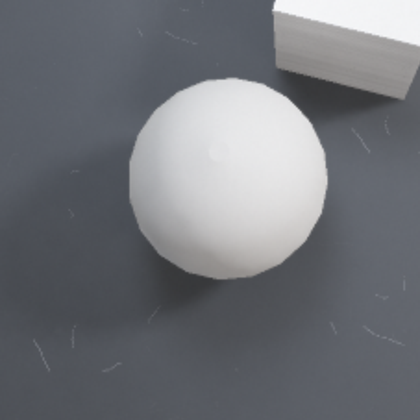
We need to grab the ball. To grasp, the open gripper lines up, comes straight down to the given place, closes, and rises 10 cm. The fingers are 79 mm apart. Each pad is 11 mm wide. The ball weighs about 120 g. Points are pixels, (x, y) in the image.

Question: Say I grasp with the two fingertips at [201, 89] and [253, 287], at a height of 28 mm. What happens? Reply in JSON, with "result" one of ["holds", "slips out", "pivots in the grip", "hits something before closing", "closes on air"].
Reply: {"result": "holds"}
